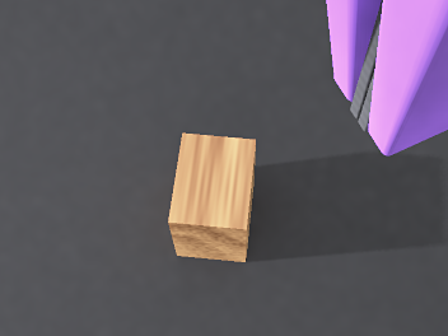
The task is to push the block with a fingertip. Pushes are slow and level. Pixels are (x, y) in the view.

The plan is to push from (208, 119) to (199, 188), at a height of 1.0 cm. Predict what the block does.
It slides, and turns counterclockwise by about 35° (seen from above).
